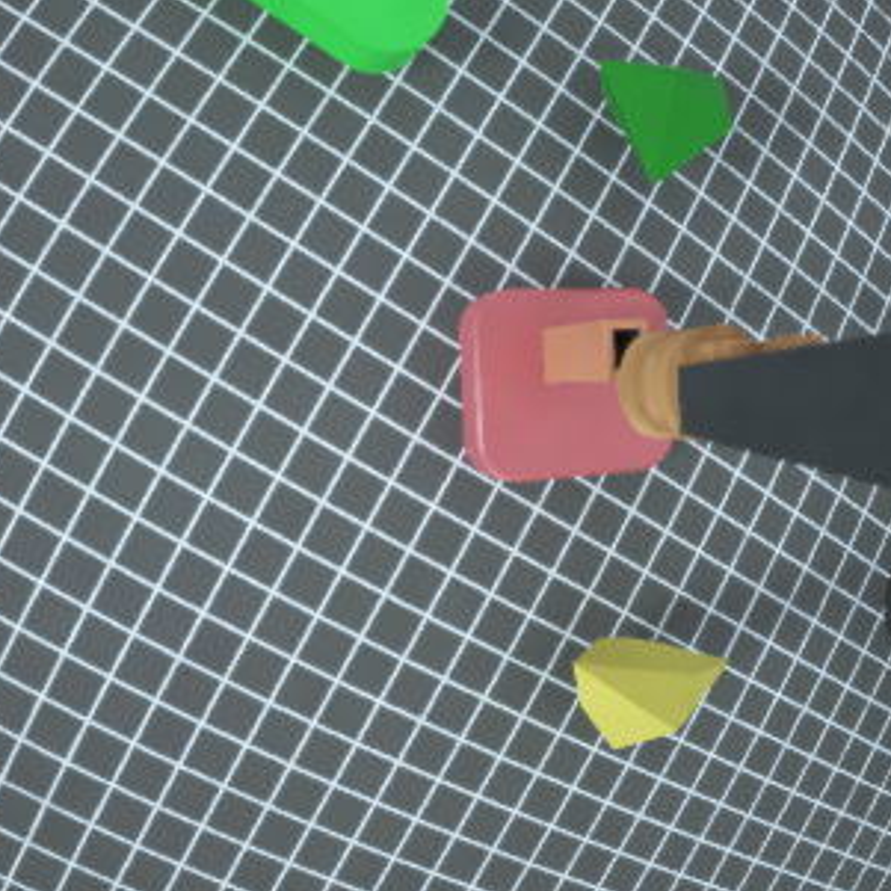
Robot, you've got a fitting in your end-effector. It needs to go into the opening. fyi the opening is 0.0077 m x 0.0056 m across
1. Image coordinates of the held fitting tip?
[628, 385]
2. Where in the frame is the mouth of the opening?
[627, 349]
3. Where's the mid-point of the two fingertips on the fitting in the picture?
[738, 396]
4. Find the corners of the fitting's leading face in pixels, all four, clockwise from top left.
[616, 368], [638, 367], [639, 402], [618, 404]
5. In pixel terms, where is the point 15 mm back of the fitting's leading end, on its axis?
[668, 384]
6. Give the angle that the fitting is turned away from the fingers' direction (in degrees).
0°
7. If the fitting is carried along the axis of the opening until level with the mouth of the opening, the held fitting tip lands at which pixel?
[627, 385]
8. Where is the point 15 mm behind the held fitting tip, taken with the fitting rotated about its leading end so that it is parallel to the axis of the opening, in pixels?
[668, 384]
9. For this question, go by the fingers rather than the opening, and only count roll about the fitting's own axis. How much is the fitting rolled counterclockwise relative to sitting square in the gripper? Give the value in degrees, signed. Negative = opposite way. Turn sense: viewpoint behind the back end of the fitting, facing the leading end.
0
